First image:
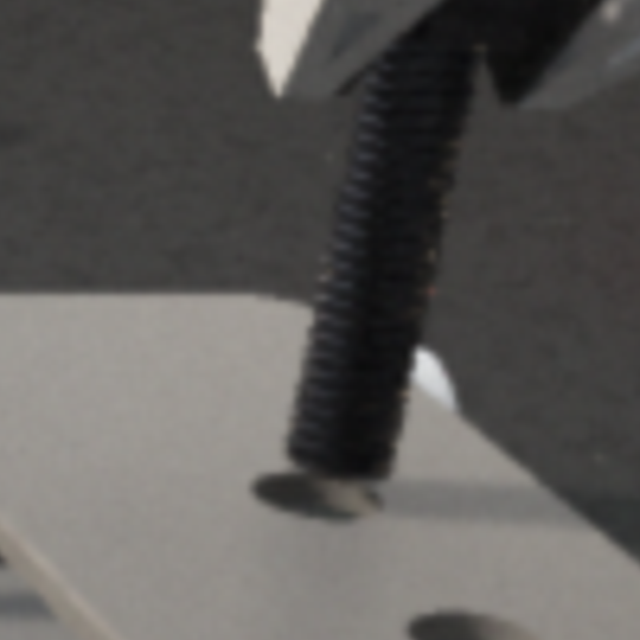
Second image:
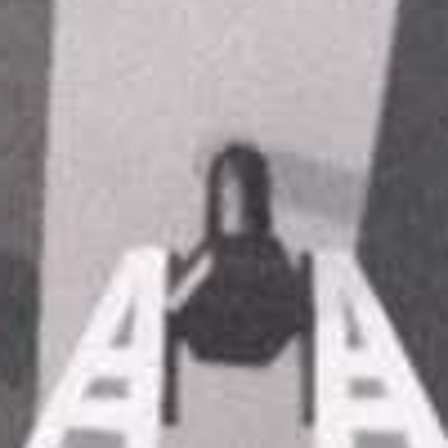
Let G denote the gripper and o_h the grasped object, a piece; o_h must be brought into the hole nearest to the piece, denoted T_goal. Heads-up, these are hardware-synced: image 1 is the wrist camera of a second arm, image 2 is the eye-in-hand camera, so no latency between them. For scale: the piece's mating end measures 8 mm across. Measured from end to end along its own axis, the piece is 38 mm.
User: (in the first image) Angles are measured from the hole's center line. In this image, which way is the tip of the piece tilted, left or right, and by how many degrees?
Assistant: Left, 3 degrees
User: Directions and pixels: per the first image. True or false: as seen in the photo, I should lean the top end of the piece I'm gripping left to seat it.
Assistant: True
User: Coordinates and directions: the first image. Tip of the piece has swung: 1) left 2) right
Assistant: 1
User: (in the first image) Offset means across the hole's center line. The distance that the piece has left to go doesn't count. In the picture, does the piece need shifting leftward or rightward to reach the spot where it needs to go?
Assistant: It needs shifting leftward.
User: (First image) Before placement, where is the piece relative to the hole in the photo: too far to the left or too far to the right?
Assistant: It's too far to the right.
